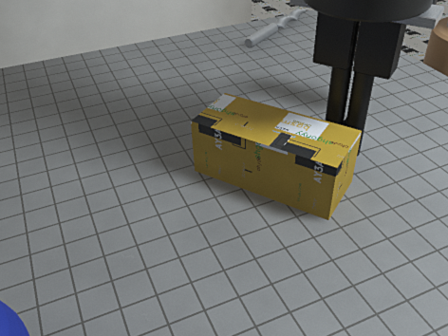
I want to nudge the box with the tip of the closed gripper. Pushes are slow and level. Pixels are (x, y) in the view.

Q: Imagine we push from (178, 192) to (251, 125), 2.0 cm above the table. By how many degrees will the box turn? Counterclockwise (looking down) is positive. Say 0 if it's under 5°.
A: -47
